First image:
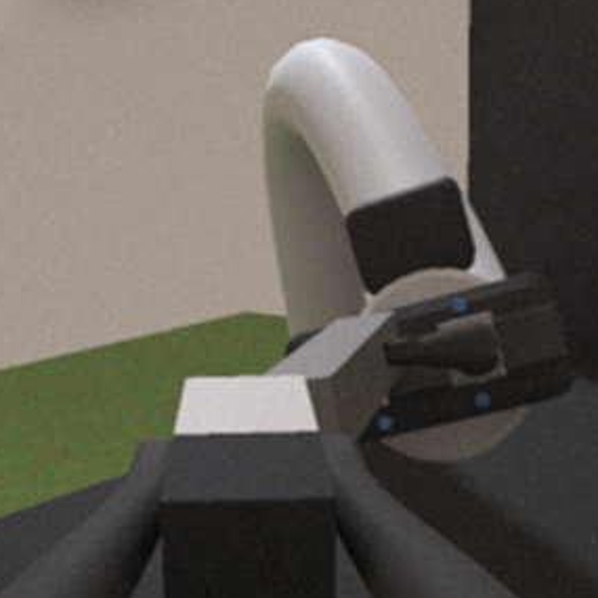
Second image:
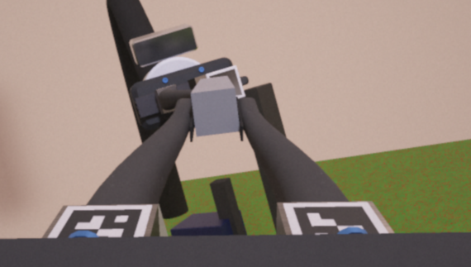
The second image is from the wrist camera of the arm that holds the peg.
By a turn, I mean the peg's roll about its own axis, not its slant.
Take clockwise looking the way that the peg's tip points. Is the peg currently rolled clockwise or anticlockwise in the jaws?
Anticlockwise
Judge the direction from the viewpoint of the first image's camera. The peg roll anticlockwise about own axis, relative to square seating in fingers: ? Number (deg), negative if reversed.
-6
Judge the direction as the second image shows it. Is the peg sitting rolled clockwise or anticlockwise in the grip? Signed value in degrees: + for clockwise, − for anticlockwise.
-6
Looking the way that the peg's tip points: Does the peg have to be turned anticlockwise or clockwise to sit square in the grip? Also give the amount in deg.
Clockwise, 6°
